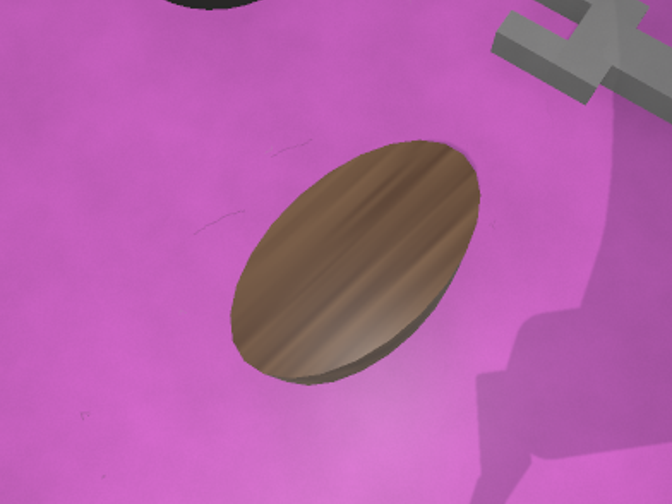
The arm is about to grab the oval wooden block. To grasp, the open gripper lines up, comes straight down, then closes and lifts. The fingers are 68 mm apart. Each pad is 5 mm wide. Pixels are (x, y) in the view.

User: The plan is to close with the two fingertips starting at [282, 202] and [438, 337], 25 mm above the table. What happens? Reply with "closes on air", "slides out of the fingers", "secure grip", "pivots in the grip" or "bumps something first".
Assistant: secure grip
